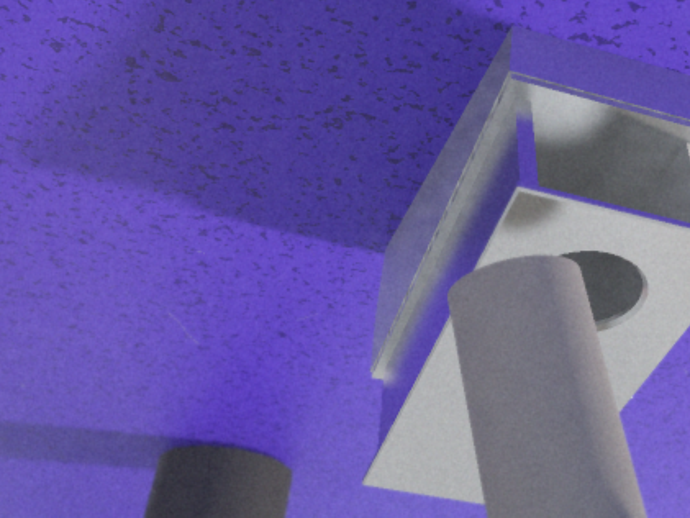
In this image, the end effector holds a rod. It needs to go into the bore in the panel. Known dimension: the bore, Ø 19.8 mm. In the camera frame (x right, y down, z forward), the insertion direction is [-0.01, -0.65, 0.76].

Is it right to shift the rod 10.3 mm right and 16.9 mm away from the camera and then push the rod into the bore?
No. Swing the rod's rear end 8° left and 17° toward the camera, pivoting on its leading end. Then make that move, and slide it straight in.
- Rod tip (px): (514, 285)
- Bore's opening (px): (582, 294)
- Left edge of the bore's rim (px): (522, 298)
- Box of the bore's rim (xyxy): [522, 254, 643, 330]
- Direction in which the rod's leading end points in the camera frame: [-0.18, -0.83, 0.53]
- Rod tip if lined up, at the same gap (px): (589, 350)
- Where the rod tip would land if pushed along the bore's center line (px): (511, 228)
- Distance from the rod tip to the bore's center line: 19.8 mm
